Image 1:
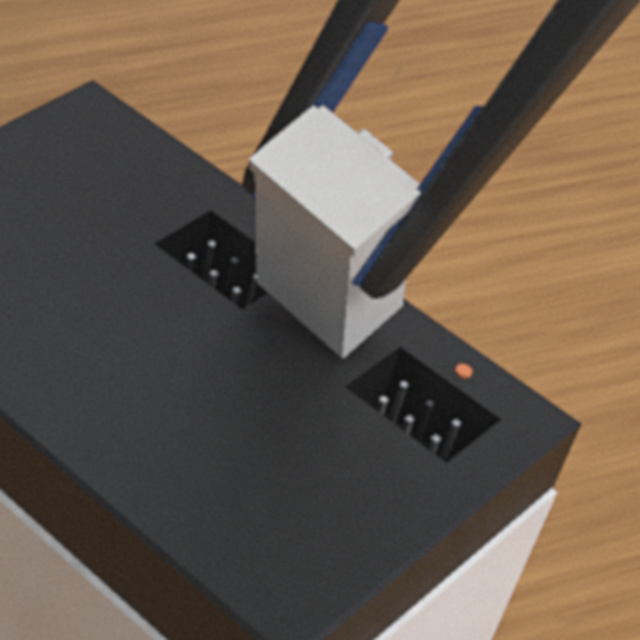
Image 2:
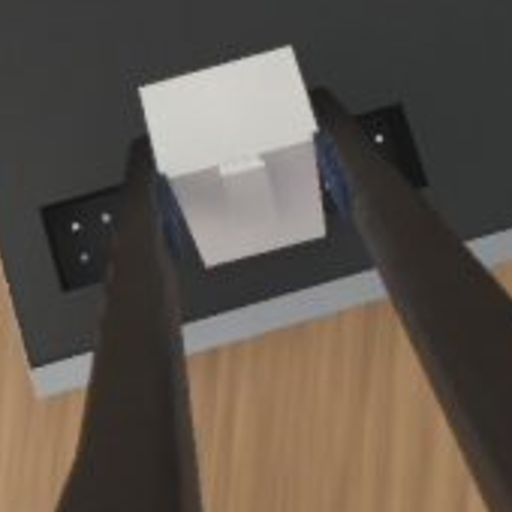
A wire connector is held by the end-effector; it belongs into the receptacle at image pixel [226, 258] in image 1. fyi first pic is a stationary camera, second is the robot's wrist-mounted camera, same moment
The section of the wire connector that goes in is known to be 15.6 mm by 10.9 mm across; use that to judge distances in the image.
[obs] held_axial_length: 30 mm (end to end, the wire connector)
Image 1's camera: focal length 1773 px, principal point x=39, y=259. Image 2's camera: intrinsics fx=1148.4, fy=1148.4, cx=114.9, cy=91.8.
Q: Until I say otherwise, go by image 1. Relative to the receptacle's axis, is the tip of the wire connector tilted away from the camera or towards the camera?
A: away

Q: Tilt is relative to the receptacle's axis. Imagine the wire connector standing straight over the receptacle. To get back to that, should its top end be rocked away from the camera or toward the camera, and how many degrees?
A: Away from the camera, 20.3 degrees.

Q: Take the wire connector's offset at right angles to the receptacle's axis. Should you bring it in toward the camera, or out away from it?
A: Out away from it

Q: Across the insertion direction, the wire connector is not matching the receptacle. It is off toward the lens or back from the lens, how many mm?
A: Toward the lens, 5 mm.

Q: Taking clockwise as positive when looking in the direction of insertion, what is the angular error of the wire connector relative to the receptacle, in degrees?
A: 2.5°

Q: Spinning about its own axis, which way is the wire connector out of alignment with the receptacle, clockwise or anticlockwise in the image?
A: It's out clockwise.

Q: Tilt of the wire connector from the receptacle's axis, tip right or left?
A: right

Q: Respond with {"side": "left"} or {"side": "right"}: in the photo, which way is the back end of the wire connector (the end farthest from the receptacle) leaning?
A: {"side": "left"}

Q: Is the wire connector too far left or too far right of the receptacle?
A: right

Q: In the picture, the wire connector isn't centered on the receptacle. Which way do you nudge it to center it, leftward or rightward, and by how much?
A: Leftward, 14 mm
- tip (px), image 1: x=328, y=294
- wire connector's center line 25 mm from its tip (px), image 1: x=334, y=195
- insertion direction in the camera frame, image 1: [-0.09, 0.73, 0.67]
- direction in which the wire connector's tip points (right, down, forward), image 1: [0.11, 0.49, 0.86]
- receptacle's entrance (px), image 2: x=355, y=161
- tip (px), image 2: x=255, y=213
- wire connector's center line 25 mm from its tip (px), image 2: x=232, y=131
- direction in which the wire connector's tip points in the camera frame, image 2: [0.21, 0.45, 0.87]
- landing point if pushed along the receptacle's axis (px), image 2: x=253, y=214
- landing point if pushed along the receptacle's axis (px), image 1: x=324, y=310

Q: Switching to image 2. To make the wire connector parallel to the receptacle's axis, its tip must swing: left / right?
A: left

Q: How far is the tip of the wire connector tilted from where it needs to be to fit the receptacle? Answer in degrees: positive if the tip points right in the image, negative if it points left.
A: +10.4°

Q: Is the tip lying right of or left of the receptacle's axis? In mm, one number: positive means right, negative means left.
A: -14

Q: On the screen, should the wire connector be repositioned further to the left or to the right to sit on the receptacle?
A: It should be repositioned further to the right.
